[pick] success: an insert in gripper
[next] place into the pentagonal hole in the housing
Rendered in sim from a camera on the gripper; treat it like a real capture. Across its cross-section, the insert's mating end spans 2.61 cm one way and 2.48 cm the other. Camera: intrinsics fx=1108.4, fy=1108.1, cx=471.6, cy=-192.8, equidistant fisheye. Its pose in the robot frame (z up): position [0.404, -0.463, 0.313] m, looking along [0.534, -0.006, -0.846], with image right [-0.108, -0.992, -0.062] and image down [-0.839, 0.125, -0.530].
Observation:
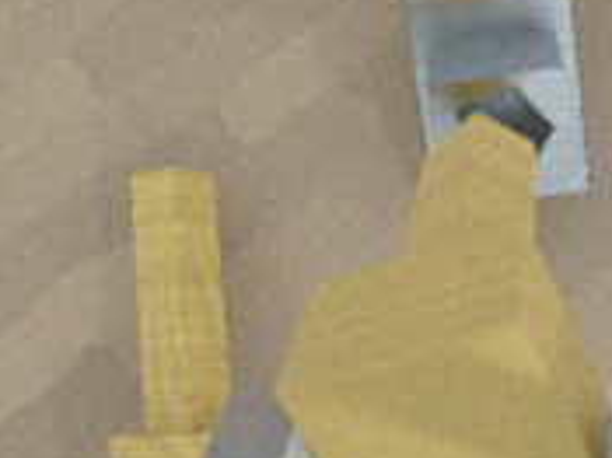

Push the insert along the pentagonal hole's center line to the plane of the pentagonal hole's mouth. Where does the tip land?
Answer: (479, 123)
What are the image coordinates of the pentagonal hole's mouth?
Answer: (503, 137)
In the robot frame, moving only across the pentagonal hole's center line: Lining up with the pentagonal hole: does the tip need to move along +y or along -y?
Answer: -y
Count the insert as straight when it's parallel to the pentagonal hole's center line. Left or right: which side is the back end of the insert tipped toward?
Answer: Left
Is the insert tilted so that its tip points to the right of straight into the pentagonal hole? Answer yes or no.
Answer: yes
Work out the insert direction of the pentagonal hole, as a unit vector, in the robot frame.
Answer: [0.61, 0.00, -0.79]
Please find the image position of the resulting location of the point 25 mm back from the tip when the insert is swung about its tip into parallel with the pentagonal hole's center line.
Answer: (484, 207)
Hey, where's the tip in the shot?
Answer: (482, 163)
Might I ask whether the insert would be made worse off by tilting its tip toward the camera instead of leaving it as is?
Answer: No
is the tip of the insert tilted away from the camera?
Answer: yes
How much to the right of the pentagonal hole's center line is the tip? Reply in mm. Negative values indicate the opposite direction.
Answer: -6.0
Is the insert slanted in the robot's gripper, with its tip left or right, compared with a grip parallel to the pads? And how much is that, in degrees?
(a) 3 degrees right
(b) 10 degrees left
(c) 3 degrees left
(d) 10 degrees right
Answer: a
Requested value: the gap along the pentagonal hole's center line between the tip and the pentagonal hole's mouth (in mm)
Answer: 26.7
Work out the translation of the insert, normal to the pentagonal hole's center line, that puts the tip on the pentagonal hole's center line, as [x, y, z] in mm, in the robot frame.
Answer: [-3.8, -5.8, -3.0]
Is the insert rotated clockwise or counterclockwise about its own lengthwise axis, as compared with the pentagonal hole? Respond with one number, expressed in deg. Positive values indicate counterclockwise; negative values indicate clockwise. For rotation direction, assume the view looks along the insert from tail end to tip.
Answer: +16
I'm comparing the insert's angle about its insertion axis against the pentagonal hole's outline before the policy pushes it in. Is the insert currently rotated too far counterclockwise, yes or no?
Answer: Yes.
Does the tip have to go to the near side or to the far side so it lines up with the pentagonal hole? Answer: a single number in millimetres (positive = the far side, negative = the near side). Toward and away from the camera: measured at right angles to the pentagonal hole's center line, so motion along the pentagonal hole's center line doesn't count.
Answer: +4.7
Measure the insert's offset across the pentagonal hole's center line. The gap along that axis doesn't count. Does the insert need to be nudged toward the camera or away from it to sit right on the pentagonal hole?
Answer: Away from it
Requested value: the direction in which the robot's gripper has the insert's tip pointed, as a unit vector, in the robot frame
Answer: [0.58, -0.07, -0.81]
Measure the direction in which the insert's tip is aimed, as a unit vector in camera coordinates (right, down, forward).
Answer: [0.05, -0.07, 1.00]
